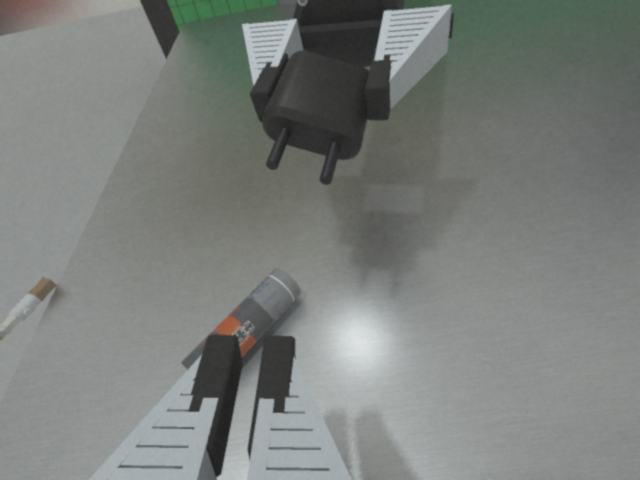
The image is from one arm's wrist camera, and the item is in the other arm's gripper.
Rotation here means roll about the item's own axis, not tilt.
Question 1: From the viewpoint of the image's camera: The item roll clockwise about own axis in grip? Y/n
yes
